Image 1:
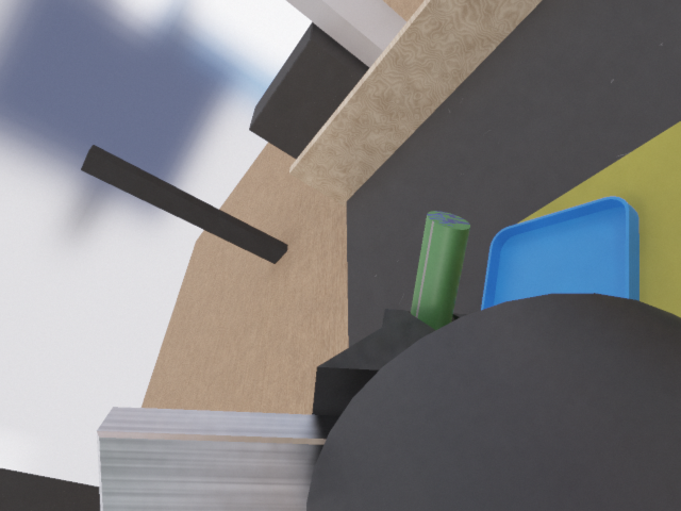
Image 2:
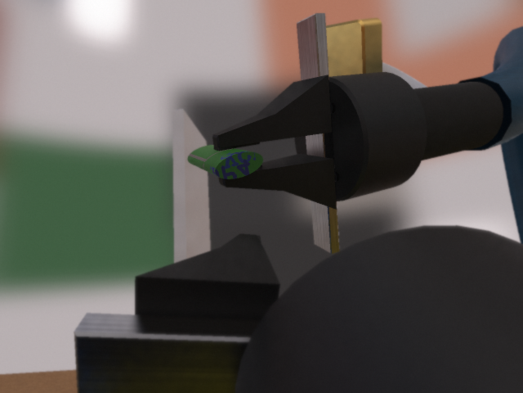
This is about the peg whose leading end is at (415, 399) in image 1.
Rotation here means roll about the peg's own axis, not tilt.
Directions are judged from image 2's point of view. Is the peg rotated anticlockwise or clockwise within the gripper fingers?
Anticlockwise

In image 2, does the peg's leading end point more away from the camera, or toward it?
Toward

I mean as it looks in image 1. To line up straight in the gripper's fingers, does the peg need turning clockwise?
No

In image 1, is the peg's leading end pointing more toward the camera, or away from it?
Away

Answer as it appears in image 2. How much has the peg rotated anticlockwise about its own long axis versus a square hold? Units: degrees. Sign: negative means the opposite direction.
6

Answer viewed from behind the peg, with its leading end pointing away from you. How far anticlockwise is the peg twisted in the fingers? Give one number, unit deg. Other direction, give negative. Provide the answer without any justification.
-6
